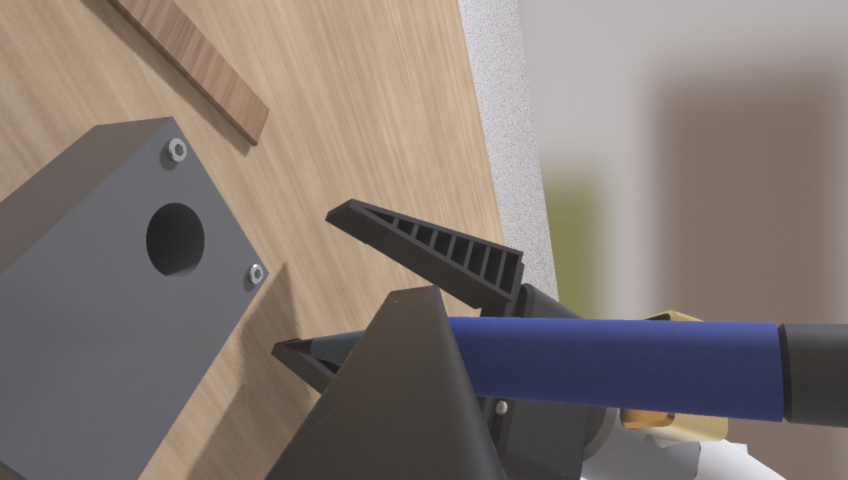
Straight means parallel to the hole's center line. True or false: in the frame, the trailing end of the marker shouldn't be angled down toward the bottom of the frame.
False
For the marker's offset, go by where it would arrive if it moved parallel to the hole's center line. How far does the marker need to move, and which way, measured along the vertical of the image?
22.6 mm toward the top
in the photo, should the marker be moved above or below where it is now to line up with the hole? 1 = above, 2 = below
1
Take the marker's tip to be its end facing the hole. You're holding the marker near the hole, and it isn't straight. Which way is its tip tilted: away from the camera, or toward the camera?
away
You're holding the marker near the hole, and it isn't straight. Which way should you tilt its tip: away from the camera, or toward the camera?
toward
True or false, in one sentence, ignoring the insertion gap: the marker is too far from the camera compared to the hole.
True, it is too far from the camera.
